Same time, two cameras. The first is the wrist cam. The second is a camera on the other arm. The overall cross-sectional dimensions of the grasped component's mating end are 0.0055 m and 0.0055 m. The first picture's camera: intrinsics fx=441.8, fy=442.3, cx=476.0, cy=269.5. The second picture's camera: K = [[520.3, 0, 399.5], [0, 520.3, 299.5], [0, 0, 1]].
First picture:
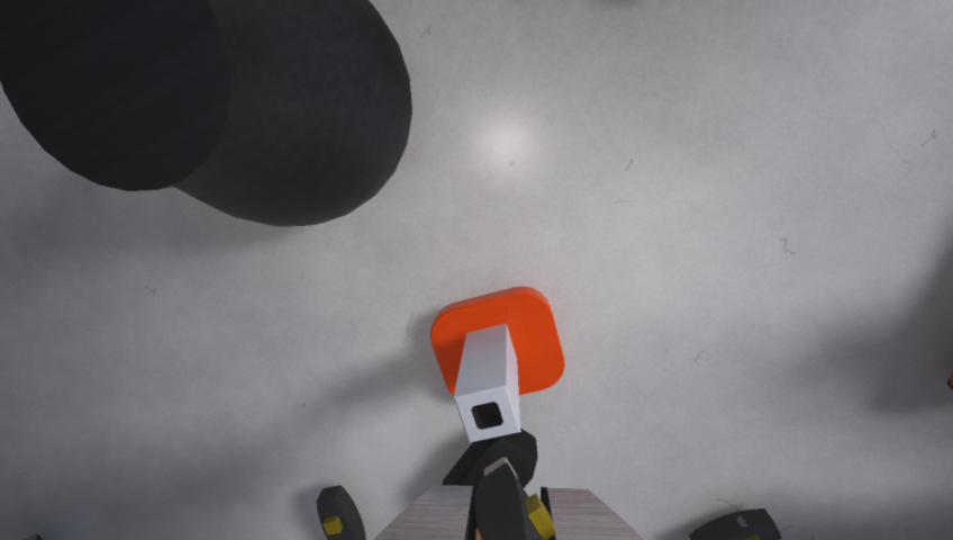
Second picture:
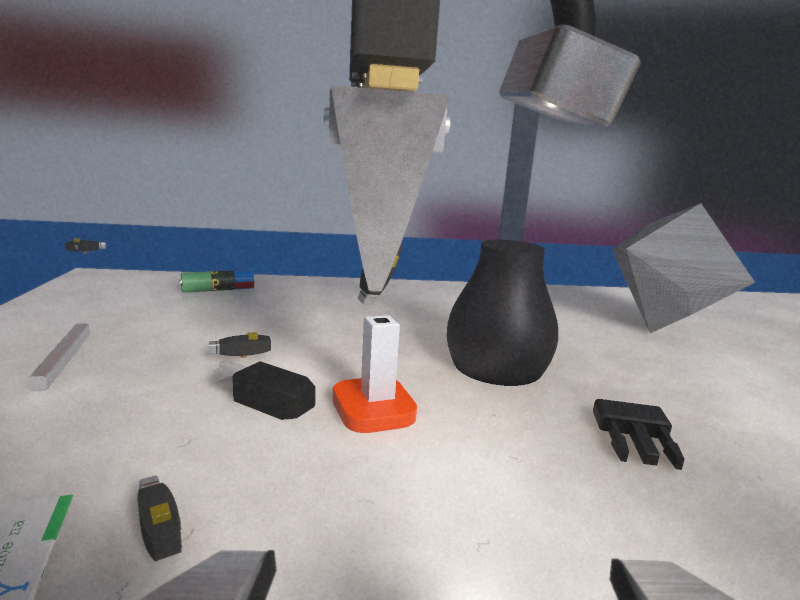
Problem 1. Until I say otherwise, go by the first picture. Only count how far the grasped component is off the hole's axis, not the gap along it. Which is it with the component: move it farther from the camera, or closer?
Move it closer to the camera, 7.3 mm.
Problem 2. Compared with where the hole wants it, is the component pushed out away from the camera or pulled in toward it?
Pushed out
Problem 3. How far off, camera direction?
7.3 mm too far from the camera.
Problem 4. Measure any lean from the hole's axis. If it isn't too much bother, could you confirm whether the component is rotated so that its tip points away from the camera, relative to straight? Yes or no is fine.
Yes
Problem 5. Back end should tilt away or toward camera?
away
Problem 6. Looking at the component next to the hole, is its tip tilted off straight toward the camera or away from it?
Its tip is tilted off away from the camera.
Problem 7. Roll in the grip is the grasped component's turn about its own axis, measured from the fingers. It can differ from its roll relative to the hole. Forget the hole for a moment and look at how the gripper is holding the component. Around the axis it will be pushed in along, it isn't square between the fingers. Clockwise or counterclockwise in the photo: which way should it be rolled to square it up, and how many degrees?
clockwise, 32 degrees
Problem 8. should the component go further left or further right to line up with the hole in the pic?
further left
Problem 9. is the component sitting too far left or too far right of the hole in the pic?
too far right
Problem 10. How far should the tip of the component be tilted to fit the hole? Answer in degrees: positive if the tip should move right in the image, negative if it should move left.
+5°
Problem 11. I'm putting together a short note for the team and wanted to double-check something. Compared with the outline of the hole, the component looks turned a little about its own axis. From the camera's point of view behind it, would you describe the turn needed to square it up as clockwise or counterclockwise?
Clockwise
